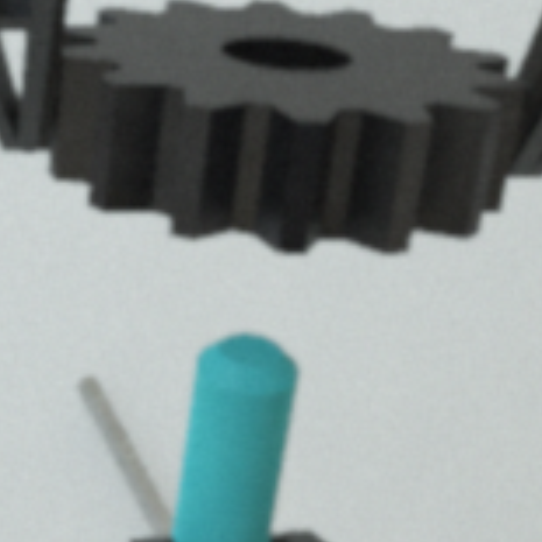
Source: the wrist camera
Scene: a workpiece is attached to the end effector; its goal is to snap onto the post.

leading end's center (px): [269, 176]
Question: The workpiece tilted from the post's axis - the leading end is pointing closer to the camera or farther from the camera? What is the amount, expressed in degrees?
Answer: 9 degrees closer
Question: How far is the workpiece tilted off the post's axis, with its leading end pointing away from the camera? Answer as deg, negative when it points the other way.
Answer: -9
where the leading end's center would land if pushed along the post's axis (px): [245, 323]
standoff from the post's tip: 13.5 mm
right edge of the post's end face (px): [282, 354]
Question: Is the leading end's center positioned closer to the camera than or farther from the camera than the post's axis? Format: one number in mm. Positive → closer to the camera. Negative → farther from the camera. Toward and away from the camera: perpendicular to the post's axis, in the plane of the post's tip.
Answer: -4.0
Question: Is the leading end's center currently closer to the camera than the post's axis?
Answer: no
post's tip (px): [250, 349]
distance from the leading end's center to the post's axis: 4.0 mm
